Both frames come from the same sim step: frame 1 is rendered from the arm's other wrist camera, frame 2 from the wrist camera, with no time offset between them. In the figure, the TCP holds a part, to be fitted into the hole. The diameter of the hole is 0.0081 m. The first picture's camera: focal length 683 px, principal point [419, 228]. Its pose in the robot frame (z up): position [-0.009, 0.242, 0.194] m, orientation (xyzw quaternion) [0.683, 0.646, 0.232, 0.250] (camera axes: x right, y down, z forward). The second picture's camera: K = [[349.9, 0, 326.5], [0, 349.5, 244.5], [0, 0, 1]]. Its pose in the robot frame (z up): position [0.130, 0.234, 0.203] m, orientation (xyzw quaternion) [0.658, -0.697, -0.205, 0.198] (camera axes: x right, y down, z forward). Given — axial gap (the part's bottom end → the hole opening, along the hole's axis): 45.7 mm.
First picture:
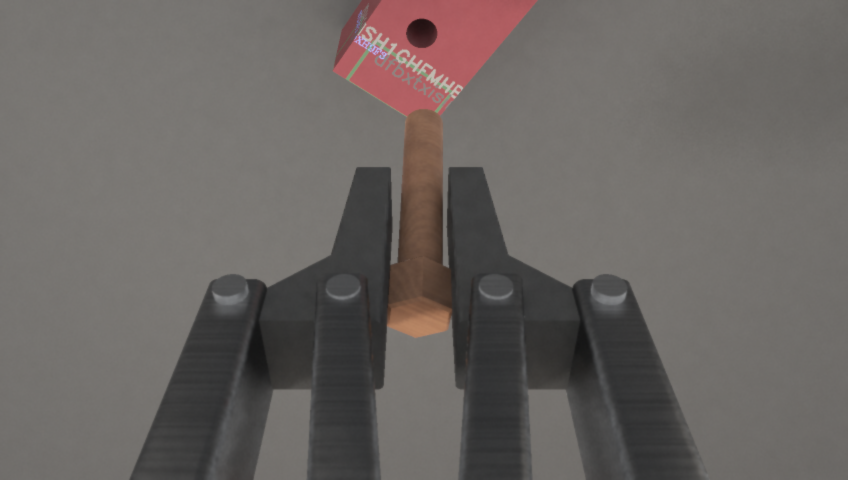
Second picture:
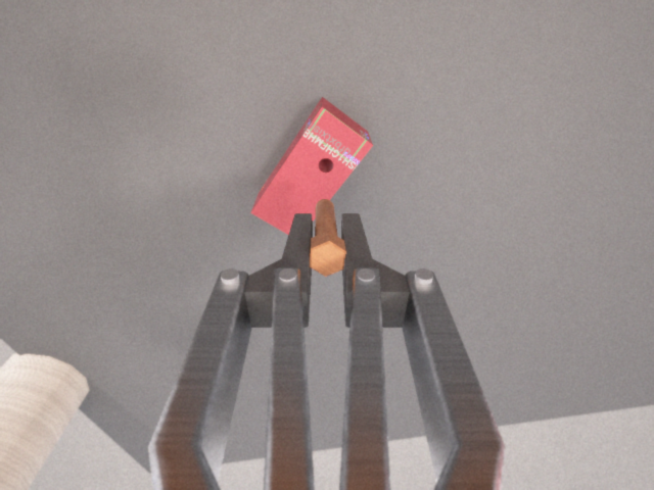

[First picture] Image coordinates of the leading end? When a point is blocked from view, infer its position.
[424, 121]

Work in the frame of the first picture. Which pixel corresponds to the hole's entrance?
[421, 33]

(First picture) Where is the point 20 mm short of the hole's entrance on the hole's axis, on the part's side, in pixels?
[421, 69]

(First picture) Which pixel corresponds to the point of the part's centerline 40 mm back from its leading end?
[419, 276]

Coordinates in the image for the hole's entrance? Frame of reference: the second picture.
[325, 165]

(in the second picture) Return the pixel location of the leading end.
[324, 207]

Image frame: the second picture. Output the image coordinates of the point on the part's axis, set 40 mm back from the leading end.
[326, 247]

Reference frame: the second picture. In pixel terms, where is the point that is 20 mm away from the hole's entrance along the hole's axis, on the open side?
[326, 180]

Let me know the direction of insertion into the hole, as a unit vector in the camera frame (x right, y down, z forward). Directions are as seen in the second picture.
[-0.01, -0.55, 0.84]

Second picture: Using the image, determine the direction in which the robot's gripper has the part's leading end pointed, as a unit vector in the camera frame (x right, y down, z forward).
[-0.02, -0.41, 0.91]

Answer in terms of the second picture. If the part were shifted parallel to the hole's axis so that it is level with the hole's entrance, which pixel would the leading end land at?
[324, 167]

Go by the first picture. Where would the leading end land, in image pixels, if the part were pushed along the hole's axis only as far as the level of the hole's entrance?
[424, 29]

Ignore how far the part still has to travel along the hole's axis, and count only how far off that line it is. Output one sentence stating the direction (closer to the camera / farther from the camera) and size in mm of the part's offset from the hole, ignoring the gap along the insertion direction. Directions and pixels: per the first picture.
The part is 1.2 mm closer to the camera.

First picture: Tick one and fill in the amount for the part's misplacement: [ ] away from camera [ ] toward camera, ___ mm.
Toward camera, 1.2 mm

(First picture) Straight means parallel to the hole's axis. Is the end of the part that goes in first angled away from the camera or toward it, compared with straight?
toward

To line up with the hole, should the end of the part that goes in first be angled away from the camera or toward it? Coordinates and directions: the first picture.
away

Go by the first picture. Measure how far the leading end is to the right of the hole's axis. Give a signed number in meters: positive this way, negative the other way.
0.0006

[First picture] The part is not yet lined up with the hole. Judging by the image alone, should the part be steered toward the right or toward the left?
Toward the left

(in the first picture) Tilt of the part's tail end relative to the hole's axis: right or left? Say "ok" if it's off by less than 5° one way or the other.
ok
